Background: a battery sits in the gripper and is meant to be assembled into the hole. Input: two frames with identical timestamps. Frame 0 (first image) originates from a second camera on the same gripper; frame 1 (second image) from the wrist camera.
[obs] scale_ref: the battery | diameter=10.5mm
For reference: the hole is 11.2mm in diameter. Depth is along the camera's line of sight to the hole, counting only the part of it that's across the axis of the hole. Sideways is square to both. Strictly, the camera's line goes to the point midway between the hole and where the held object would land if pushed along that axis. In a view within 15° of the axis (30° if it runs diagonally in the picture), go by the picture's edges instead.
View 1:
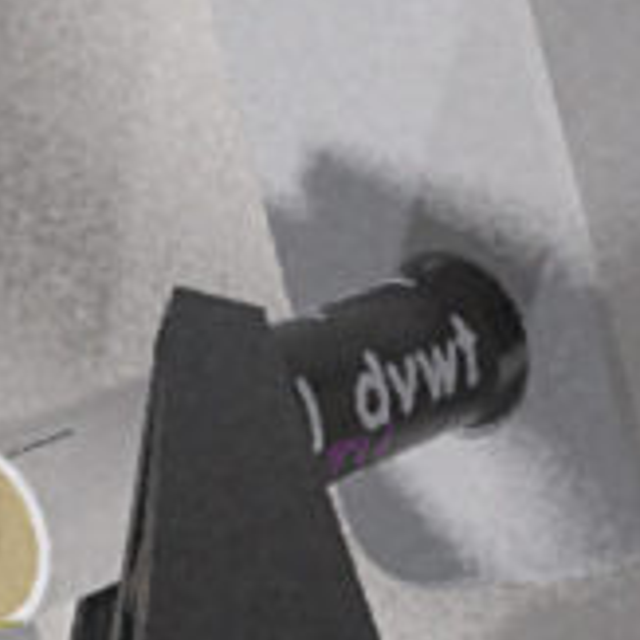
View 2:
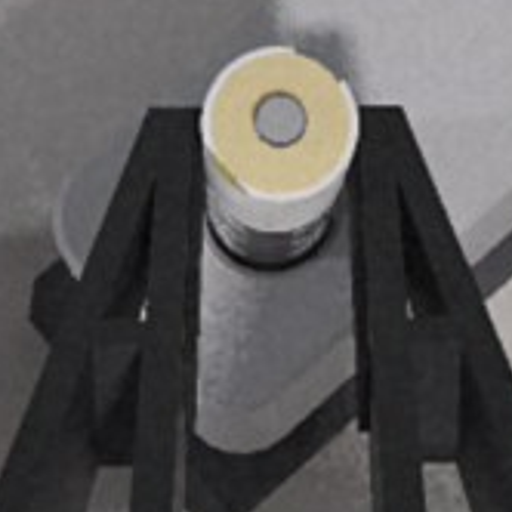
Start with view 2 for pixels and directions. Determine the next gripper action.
Tilt the battery's rear end 2.1° up in the image, pivoting on its tip. Then push it straight in.
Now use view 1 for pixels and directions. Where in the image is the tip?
(435, 348)
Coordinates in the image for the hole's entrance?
(452, 345)
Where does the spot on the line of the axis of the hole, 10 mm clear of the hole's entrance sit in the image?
(355, 382)
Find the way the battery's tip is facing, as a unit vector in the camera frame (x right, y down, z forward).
[0.62, -0.14, 0.77]
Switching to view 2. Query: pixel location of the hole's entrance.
(270, 205)
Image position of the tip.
(269, 199)
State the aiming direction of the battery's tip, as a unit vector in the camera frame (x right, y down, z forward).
[-0.03, 0.28, 0.96]
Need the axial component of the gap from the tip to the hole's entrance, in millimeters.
1.5
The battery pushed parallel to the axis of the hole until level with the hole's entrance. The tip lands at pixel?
(270, 202)
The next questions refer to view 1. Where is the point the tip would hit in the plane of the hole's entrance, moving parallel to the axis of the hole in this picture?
(449, 343)
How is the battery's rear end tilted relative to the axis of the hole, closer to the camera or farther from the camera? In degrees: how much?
2.5° closer
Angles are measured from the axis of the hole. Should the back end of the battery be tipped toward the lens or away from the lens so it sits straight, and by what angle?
Away from the lens, 2.5°
